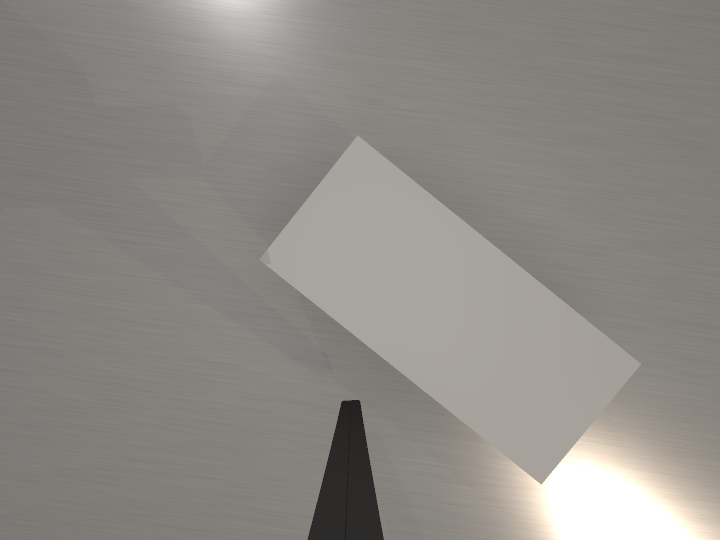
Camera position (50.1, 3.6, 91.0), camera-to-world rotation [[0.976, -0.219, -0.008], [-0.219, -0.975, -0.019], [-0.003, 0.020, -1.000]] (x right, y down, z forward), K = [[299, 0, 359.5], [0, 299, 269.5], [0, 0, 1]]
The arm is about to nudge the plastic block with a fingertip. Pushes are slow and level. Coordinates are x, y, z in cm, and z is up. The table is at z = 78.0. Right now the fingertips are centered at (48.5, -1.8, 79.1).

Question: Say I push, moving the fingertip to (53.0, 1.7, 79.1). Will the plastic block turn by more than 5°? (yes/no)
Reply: no

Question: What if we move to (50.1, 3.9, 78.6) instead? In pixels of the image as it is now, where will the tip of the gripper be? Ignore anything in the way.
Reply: (360, 257)

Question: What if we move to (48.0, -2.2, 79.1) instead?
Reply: (341, 416)

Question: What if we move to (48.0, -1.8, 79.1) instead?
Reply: (338, 408)
